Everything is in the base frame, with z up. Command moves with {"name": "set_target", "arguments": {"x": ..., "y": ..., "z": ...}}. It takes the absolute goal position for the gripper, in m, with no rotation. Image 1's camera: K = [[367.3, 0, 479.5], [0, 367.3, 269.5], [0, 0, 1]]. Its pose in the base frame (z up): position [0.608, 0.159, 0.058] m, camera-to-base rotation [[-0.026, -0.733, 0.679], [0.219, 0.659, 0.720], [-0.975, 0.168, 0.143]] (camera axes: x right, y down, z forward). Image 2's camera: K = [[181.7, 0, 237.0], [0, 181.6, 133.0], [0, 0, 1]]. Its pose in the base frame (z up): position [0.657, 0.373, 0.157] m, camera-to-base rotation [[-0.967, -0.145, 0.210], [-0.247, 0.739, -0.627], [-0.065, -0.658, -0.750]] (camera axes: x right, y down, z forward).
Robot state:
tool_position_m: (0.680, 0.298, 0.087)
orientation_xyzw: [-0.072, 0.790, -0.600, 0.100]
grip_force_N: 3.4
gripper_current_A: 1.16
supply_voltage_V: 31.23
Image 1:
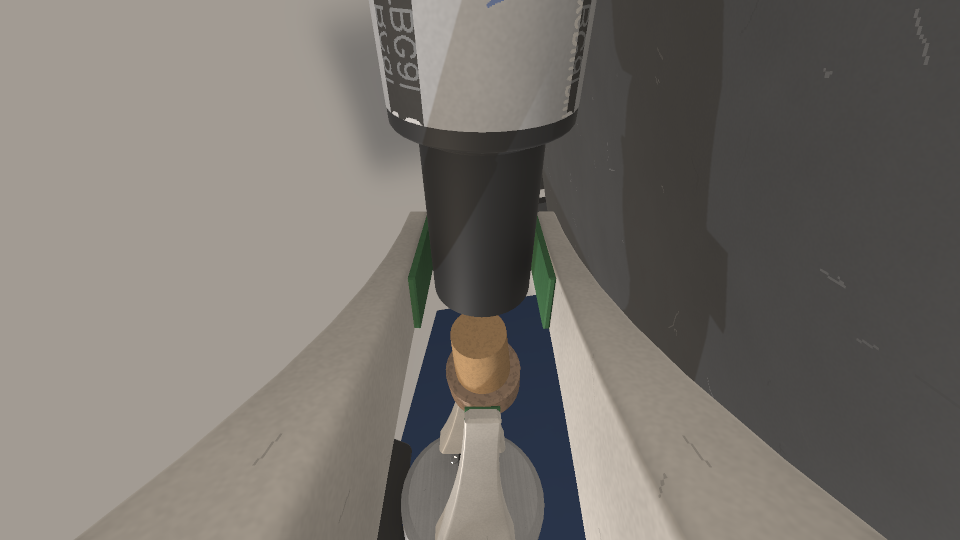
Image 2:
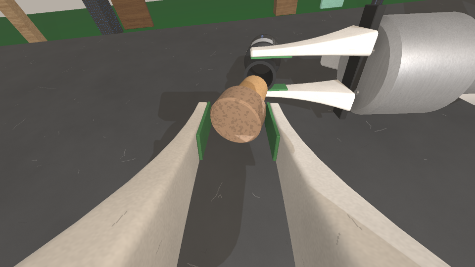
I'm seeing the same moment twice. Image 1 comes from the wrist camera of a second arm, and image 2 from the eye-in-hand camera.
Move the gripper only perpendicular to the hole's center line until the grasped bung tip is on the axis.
{"name": "set_target", "arguments": {"x": 0.677, "y": 0.298, "z": 0.086}}
